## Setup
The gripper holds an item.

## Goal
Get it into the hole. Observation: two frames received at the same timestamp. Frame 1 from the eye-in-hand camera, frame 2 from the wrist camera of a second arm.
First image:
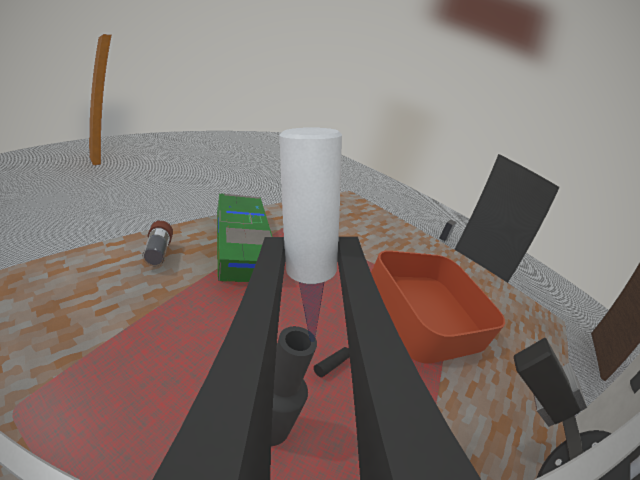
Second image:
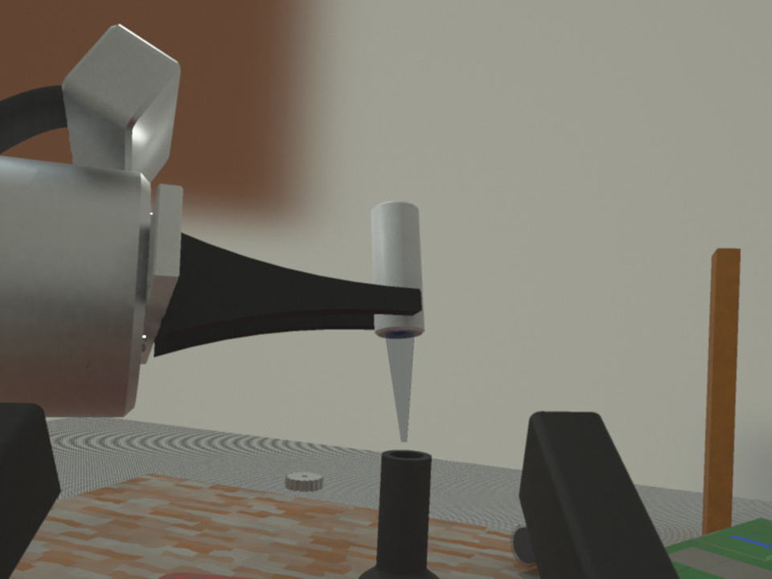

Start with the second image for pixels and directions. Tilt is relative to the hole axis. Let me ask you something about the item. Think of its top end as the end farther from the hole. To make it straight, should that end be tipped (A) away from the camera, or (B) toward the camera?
B

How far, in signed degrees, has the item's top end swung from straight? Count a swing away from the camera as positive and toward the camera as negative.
+14°

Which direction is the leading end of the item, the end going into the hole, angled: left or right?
right

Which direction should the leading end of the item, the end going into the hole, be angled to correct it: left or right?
left

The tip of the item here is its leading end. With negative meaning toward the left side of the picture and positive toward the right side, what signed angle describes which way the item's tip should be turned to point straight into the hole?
-5°

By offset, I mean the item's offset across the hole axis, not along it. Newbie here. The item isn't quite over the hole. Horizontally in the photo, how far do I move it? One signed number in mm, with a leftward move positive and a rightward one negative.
-1 mm

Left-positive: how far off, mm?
1 mm

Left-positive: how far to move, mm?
-1 mm

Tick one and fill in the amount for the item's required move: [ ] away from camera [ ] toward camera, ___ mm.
Away from camera, 6 mm

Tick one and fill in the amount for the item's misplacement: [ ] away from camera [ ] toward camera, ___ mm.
Toward camera, 6 mm
